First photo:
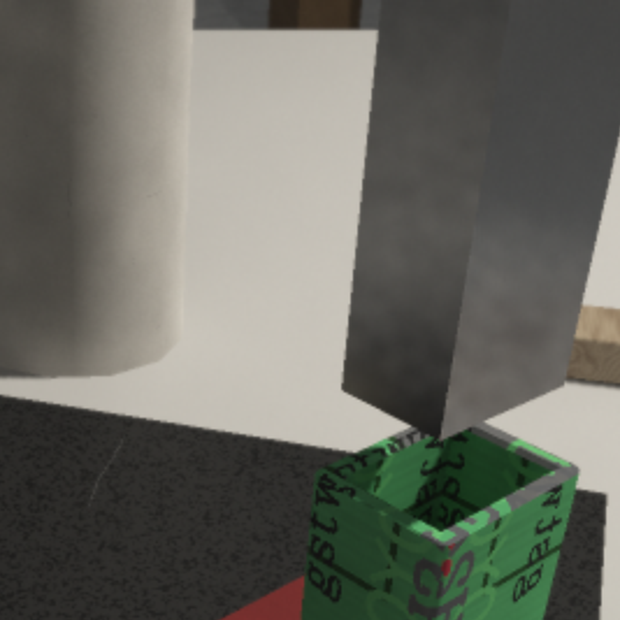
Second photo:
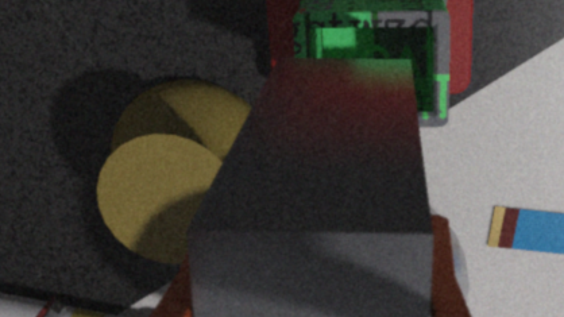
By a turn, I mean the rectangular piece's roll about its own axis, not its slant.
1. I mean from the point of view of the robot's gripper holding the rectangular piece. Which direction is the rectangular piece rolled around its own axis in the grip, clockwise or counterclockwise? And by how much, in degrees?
0°
